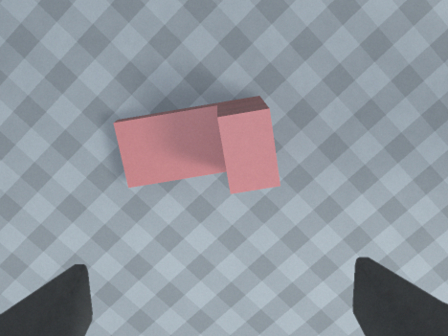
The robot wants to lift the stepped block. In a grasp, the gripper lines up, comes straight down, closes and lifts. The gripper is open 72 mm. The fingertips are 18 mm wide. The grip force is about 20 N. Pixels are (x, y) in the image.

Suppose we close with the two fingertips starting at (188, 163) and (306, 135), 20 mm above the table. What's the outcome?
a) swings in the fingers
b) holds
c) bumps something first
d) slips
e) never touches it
b
